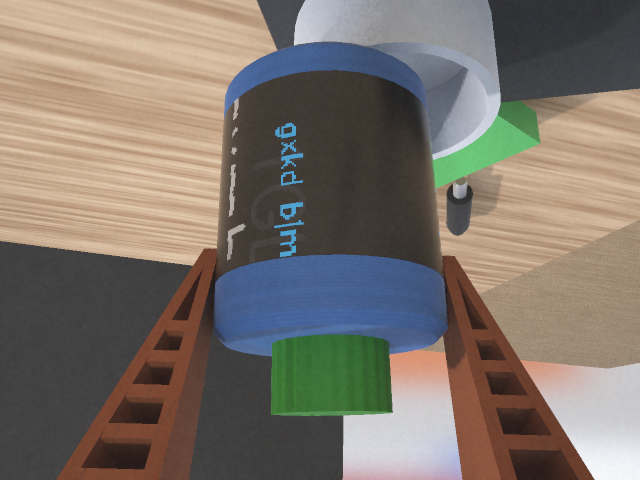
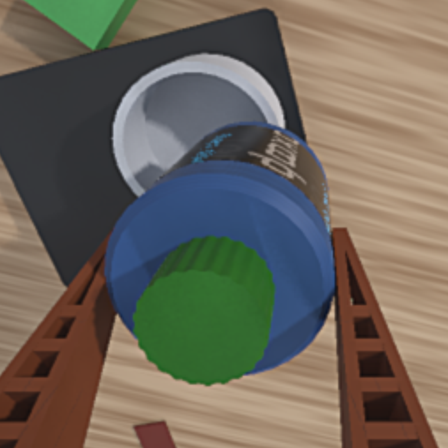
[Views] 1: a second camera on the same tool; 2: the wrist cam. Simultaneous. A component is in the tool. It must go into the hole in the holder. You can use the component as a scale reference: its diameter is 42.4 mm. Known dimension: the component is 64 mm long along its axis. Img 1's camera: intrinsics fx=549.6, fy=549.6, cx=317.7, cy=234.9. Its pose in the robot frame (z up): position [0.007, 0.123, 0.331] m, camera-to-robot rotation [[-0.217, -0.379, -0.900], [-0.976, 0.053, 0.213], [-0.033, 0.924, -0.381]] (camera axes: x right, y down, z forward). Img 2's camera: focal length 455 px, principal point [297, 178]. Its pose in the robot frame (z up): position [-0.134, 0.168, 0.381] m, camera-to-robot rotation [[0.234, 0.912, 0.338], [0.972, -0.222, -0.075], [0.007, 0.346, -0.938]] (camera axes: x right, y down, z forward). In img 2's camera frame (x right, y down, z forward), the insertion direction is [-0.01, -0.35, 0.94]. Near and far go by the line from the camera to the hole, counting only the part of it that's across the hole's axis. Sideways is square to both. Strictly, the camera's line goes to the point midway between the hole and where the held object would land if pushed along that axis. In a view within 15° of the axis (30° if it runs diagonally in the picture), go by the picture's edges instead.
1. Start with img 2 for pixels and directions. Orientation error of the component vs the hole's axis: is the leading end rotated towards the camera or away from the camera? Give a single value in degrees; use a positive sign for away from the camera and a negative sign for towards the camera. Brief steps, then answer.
If it were straight, the component would be seen about 23° from end-on
It's seen about 21° from end-on
Its rear end leans 23 - 21 = 2° towards the camera, so its leading end points away from the camera
So: 2
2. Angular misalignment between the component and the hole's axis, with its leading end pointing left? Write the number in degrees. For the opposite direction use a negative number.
-3
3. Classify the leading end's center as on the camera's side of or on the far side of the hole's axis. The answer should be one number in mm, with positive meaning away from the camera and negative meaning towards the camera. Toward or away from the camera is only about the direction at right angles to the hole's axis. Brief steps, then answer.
Img 2: leading end at [254, 192], hole at [198, 148]
Img 1: leading end at [325, 101], hole at [392, 114]
Let g be the gap along the axis, d the offset away from img 2's camera, and s the offset to the right in img 2
s ≈ 19.7 mm
In img 2 it looks 1.7 mm out along the axis: 0.34 g + 0.92 d - 0.2 s = 1.7
In img 1 it looks -3.5 mm out along the axis: 0.82 g - 0.48 d - 0.31 s = -3.5
Solving: g = 5.6 mm, d = 4.1 mm
So: 4.1
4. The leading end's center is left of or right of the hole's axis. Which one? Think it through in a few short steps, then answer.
Leading end at [254, 192], hole at [198, 148]
Gap along the axis ≈ 5.6 mm
Pushed straight in, it lands at [255, 185]
Its miss has a component of 67.6 px right
Scale that way ≈ 3.44 px/mm
Offset = 67.6 / 3.44 = 19.7 mm
So: Right
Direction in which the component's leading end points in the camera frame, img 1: [-0.01, -0.94, 0.34]
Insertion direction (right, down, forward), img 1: [0.03, -0.92, 0.38]
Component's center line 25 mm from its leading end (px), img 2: [240, 228]
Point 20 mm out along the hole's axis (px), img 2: [182, 170]
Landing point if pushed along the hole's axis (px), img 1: [326, 80]
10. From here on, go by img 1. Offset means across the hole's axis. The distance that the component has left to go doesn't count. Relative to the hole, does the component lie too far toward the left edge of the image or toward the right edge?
It lies too far toward the left edge.
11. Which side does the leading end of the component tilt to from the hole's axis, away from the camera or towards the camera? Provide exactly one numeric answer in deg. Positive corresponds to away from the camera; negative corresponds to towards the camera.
-3
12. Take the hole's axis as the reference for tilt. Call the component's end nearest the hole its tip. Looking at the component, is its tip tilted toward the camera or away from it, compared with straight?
toward
